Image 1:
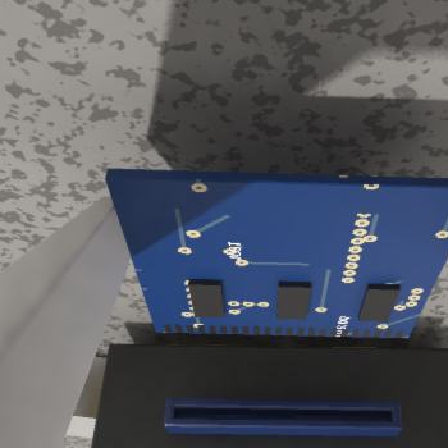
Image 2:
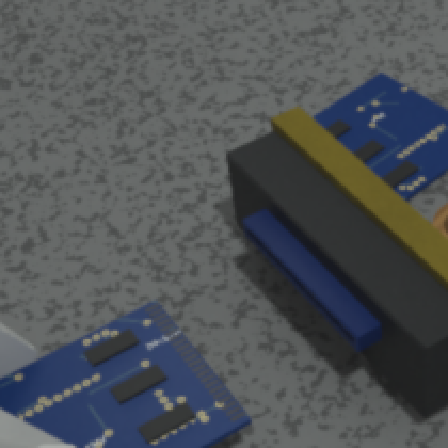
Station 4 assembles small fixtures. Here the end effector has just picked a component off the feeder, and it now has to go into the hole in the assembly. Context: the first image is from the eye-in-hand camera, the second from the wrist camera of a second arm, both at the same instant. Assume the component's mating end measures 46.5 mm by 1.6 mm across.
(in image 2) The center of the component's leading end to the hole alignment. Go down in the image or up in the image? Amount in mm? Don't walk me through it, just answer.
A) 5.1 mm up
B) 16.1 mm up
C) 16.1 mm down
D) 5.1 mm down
A

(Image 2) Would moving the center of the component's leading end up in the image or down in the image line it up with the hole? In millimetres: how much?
5.1 mm up
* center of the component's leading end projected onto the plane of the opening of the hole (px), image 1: [282, 376]
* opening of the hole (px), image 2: [297, 283]
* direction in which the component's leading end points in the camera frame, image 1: [-0.04, 0.62, 0.79]
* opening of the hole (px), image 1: [283, 413]
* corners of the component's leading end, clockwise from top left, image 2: [156, 300], [250, 417], [251, 421], [158, 304]
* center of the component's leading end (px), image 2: [202, 358]

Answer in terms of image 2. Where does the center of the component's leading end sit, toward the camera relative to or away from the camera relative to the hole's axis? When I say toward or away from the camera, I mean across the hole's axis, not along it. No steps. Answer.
away
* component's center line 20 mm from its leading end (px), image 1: [286, 283]
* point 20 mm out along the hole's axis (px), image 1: [283, 386]
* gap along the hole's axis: 28.5 mm
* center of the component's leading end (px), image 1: [282, 331]
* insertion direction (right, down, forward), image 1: [-0.01, 0.59, 0.81]
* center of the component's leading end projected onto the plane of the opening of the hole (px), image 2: [300, 305]
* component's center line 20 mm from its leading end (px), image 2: [128, 398]

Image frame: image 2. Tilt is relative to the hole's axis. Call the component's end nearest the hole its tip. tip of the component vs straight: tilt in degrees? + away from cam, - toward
-2°

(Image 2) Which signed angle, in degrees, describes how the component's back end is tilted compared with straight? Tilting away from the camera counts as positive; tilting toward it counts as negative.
+2°
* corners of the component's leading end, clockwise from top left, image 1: [159, 324], [404, 330], [405, 338], [158, 332]

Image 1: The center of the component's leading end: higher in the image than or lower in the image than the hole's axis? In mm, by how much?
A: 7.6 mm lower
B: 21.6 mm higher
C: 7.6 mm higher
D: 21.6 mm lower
C

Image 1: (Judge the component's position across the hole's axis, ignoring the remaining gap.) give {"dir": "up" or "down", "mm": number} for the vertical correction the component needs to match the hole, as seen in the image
{"dir": "down", "mm": 7.6}

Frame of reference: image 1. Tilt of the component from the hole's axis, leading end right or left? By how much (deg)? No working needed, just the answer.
1 degree left

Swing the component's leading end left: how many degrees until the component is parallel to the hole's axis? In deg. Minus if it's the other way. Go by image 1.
-1
